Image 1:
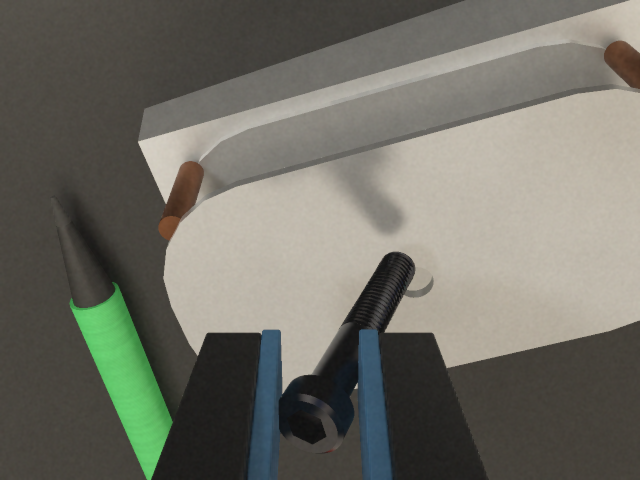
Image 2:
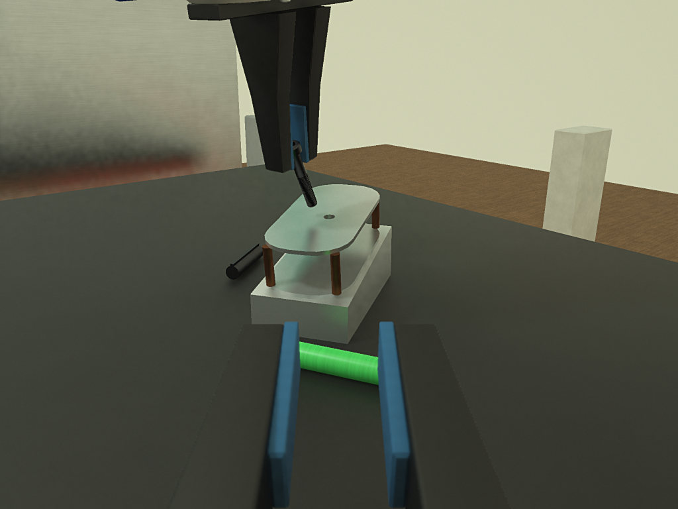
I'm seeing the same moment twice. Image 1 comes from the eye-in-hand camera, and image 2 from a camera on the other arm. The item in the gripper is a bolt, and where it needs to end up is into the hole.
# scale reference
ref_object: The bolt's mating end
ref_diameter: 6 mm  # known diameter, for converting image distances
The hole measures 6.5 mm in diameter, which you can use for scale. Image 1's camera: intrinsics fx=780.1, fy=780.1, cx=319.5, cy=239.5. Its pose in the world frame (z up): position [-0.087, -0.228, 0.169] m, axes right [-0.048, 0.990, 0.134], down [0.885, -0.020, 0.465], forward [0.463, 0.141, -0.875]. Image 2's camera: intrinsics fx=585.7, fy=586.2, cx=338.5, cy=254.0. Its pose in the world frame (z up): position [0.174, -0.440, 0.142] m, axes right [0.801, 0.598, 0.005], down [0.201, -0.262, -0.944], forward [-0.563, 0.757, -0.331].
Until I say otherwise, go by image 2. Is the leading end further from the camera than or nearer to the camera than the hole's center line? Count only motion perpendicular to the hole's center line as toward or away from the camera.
further
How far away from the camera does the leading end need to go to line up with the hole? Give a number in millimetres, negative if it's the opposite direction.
-1.6
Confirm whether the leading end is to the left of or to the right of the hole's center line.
left
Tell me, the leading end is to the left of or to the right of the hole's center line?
left
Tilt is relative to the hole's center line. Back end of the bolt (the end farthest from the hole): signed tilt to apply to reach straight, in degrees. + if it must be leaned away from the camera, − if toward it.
17°
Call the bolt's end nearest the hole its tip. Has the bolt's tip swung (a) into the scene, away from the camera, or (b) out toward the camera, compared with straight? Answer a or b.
a
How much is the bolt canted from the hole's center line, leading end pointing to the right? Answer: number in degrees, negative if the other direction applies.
13
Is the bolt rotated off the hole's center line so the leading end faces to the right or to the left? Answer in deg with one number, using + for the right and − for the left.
13
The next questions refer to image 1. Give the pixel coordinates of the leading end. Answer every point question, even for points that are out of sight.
(398, 266)
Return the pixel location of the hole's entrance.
(415, 282)
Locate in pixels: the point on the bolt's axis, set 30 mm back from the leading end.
(334, 377)
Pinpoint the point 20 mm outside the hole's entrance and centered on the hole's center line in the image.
(429, 354)
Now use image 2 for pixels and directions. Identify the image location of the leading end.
(312, 204)
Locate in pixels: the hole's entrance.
(329, 216)
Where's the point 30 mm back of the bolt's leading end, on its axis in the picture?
(296, 160)
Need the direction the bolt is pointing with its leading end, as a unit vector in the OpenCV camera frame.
[0.24, 0.69, 0.68]
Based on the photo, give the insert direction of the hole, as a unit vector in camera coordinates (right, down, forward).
[0.04, 0.89, 0.45]
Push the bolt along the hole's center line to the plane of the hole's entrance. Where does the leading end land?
(313, 216)
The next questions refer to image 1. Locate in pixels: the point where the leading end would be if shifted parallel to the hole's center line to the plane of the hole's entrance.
(394, 243)
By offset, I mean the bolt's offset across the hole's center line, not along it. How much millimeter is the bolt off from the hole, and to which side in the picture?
2.3 mm to the left
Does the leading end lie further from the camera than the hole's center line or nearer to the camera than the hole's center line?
nearer
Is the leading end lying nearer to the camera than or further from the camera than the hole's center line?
nearer
